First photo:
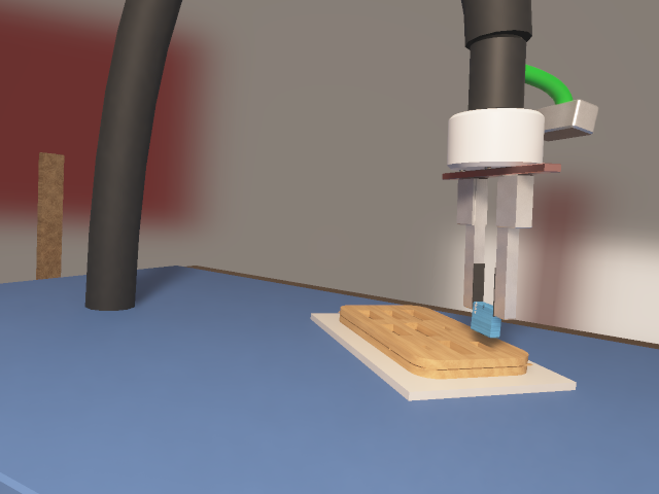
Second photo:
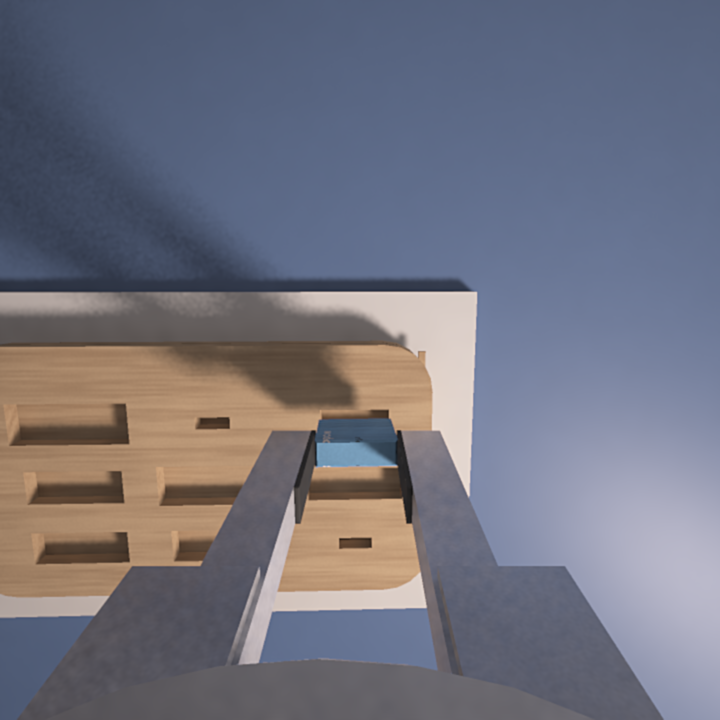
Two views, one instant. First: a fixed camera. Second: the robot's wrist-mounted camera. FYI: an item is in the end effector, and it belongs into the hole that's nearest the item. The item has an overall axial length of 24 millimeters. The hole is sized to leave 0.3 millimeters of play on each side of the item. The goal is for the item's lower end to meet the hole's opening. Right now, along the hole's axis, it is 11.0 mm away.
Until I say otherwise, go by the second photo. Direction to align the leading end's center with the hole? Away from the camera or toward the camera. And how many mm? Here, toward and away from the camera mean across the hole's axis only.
0 mm
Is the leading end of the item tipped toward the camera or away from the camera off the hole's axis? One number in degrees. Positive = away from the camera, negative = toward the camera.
0
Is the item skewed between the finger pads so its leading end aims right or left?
Left
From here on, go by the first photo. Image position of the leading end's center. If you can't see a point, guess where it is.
(484, 333)
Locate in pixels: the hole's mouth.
(483, 346)
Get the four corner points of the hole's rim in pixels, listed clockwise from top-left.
(468, 341), (478, 341), (498, 351), (488, 351)
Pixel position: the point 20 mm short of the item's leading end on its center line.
(487, 309)
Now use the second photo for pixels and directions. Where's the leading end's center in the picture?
(355, 430)
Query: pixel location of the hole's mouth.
(354, 421)
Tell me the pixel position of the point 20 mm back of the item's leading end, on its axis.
(356, 449)
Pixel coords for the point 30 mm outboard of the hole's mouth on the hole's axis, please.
(355, 448)
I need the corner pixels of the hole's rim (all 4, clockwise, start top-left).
(320, 410), (389, 409), (389, 433), (320, 434)
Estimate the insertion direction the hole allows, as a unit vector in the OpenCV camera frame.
[-0.03, -0.17, 0.99]
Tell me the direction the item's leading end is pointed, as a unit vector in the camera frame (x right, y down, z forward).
[-0.04, -0.17, 0.98]
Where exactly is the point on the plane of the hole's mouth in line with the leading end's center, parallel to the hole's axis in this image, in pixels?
(354, 421)
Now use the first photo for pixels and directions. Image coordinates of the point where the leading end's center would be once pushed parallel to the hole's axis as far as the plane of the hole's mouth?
(483, 346)
